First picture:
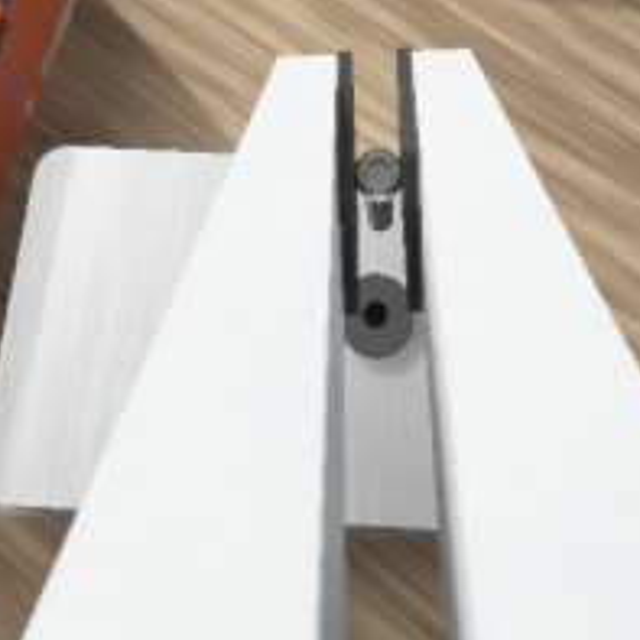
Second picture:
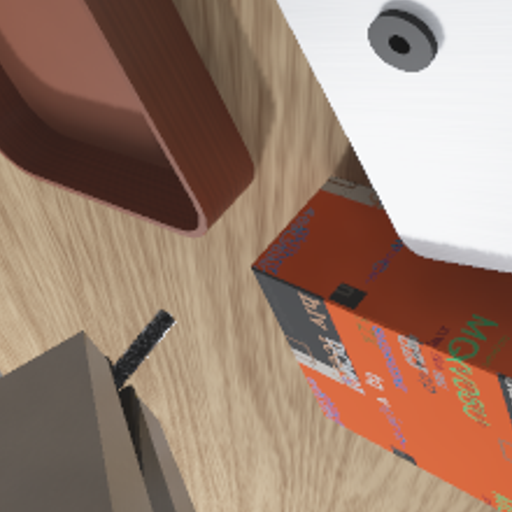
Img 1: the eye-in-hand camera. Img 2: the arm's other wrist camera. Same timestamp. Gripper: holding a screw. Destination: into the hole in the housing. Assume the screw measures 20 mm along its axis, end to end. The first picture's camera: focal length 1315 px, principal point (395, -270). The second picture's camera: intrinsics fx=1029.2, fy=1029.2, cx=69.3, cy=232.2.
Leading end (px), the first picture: (380, 218)
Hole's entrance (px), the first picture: (375, 314)
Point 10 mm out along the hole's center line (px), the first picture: (374, 302)
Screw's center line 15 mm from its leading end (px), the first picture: (378, 183)
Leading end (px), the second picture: (167, 315)
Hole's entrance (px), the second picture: (399, 44)
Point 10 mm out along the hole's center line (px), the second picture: (366, 85)
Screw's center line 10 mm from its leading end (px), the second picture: (123, 368)
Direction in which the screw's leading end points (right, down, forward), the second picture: [0.63, -0.70, 0.34]
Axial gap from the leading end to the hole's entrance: 61 mm
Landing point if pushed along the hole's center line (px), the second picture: (395, 39)
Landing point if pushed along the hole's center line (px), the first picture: (383, 313)
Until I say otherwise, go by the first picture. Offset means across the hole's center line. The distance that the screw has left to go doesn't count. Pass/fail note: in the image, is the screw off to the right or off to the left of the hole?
Off to the right
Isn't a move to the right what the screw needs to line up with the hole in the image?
No
